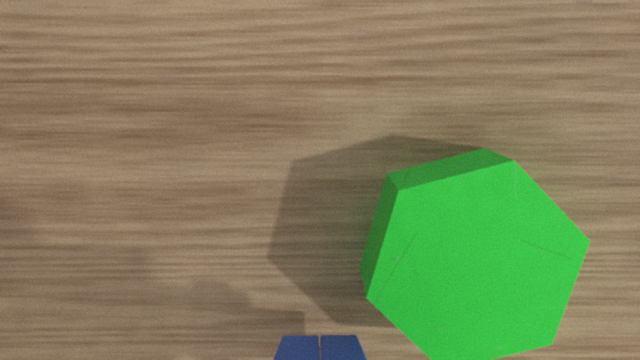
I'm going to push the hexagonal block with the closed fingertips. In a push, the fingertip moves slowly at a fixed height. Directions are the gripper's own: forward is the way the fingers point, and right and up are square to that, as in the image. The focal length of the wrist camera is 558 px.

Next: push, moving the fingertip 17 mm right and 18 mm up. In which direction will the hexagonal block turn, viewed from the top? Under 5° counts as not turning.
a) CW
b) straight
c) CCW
a
